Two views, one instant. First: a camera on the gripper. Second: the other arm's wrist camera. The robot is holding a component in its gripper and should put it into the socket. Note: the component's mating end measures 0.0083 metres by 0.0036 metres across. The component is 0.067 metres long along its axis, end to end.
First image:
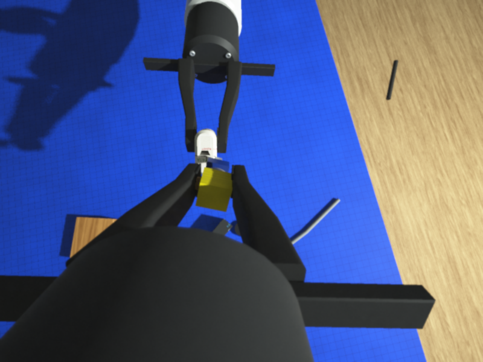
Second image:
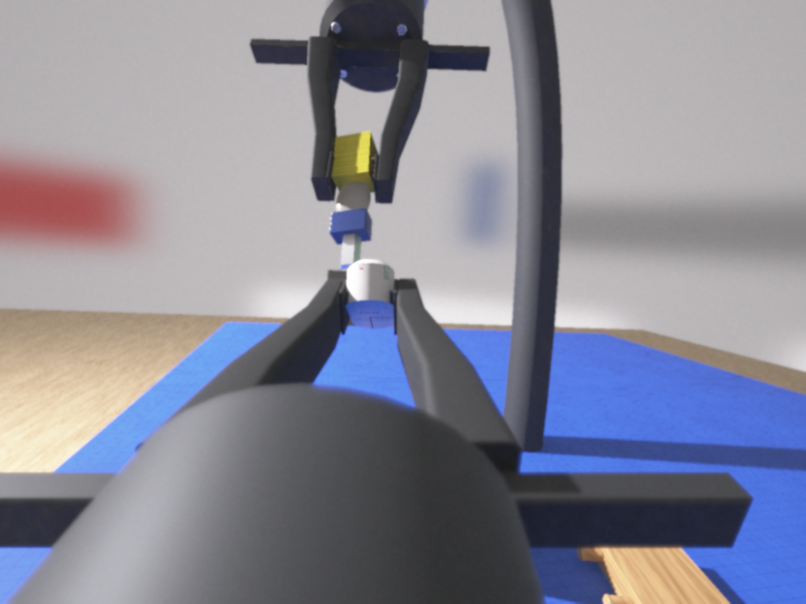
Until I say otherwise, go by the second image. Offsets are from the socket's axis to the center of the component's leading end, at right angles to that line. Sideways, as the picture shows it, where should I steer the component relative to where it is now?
Further right

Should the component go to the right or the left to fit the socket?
It should go to the right.

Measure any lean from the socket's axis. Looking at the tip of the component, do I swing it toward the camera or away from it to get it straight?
Away

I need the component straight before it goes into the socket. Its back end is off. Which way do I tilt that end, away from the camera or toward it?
Toward the camera.

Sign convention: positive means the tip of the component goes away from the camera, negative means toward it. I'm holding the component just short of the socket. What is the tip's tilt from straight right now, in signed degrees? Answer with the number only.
-6

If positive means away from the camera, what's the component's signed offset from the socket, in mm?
+5.0 mm

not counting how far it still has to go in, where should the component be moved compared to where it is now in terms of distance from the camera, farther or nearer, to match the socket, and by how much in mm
nearer, 5.0 mm
